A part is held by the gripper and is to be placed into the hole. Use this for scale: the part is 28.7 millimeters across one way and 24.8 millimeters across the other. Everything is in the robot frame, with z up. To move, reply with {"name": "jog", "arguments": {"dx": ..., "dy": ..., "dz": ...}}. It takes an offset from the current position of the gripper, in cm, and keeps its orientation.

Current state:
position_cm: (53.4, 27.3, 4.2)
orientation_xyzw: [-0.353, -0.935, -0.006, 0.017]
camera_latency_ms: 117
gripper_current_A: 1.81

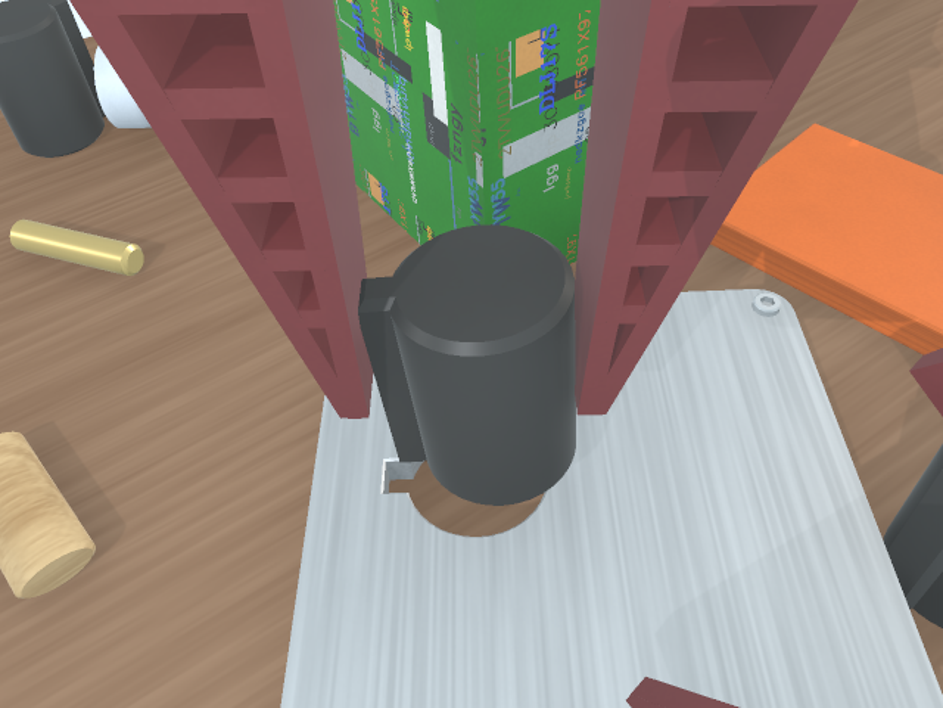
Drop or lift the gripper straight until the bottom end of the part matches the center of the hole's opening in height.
{"name": "jog", "arguments": {"dx": 0.0, "dy": 0.0, "dz": -1.2}}
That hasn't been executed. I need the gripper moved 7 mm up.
{"name": "jog", "arguments": {"dx": 0.0, "dy": 0.0, "dz": 0.7}}
